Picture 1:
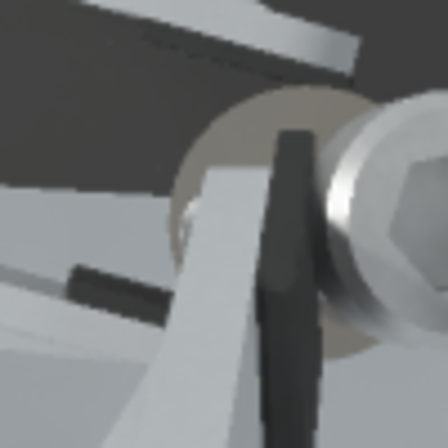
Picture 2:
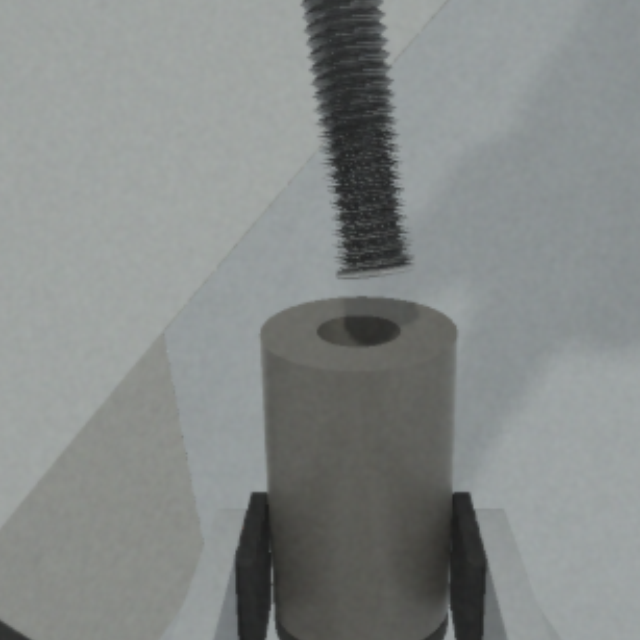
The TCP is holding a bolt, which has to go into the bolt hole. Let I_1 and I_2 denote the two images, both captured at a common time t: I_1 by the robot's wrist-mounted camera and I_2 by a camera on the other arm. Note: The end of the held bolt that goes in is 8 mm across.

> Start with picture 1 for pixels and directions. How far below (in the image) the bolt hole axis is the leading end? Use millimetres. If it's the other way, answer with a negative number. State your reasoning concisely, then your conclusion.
Leading end at [234, 235], bolt hole at [307, 224]
Gap along the axis ≈ 7.5 mm
Pushed straight in, it lands at [243, 231]
Its miss has a component of 7.7 px toward the bottom of the picture
Scale that way ≈ 13.95 px/mm
Offset = 7.7 / 13.95 = 0.6 mm
Answer: +0.6
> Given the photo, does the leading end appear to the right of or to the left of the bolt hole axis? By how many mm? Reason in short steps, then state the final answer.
Leading end at [234, 235], bolt hole at [307, 224]
Gap along the axis ≈ 7.5 mm
Pushed straight in, it lands at [243, 231]
Its miss has a component of 64.1 px to the left
Scale that way ≈ 14.06 px/mm
Offset = 64.1 / 14.06 = 4.6 mm
Answer: 4.6 mm left
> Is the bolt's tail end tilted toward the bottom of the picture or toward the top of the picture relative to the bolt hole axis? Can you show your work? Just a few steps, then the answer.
Leading end at [234, 235]
50 mm back along its center line: [445, 221]
If it were straight, that would be at [143, 267]
The difference has a component of 46.5 px toward the top of the picture
At about 20.94 px/mm, that's 46.5 / 20.94 = 2.2 mm
Its tail end leans asin(2.2 / 50) = 3° that way, so its leading end points toward the bottom of the picture
Answer: Up
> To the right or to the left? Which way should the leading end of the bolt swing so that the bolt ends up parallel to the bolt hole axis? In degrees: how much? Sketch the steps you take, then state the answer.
Leading end at [234, 235]
50 mm back along its center line: [445, 221]
If it were straight, that would be at [143, 267]
The difference has a component of 299.7 px to the right
At about 21.13 px/mm, that's 299.7 / 21.13 = 14.2 mm
Its tail end leans asin(14.2 / 50) = 16° that way, so its leading end points to the left
Answer: 16° right
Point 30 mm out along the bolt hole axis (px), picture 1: [279, 238]
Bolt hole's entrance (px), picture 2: [358, 330]
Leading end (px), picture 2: [376, 274]
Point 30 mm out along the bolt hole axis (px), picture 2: [356, 29]
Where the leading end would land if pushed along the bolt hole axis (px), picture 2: [376, 347]
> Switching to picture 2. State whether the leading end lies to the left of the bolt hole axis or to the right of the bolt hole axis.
Right
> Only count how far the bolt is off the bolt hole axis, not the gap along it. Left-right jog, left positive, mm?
1.7 mm
